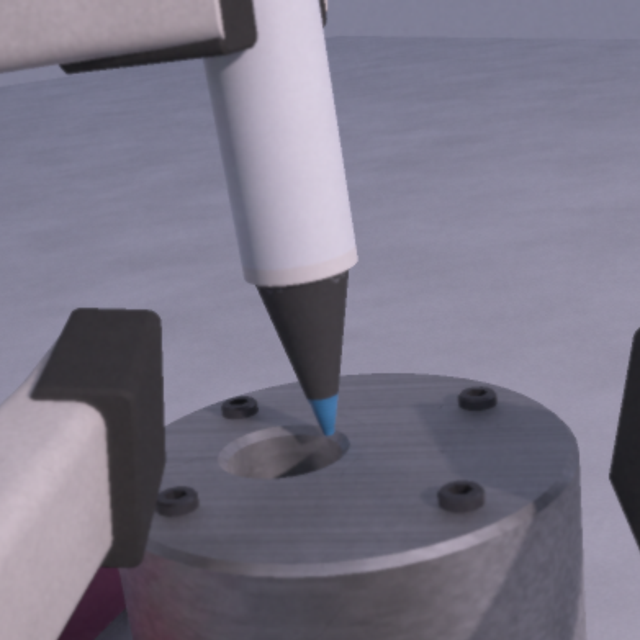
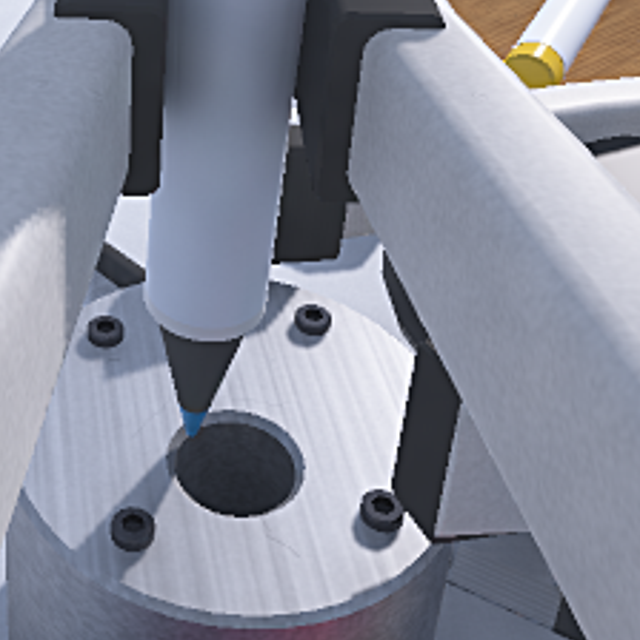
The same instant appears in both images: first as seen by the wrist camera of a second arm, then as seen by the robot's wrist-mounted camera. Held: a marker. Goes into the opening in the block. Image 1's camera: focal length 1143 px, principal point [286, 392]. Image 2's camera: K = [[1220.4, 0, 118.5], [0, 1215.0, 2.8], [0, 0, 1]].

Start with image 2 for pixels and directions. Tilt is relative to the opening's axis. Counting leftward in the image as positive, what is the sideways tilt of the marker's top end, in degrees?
-2°

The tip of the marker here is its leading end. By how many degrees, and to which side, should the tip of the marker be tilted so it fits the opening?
2° to the right

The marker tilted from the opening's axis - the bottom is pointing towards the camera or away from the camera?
Away

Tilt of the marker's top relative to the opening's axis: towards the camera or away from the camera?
Towards

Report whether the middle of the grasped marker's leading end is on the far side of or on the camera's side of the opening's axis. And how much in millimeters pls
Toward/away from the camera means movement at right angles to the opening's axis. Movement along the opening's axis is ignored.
Far side, 4.1 mm

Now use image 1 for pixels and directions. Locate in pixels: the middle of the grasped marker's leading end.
[328, 433]

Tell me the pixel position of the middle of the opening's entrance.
[283, 450]

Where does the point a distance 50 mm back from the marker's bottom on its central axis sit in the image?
[266, 68]

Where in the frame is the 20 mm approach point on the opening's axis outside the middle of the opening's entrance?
[264, 310]

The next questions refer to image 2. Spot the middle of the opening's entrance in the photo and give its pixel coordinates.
[235, 461]

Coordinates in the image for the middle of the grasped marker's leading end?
[191, 431]

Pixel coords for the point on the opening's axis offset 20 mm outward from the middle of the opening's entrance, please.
[245, 345]

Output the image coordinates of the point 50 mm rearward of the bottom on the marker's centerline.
[221, 128]

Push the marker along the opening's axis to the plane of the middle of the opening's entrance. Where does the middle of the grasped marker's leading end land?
[191, 432]

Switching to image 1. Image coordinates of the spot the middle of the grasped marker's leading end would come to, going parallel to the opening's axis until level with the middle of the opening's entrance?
[328, 434]
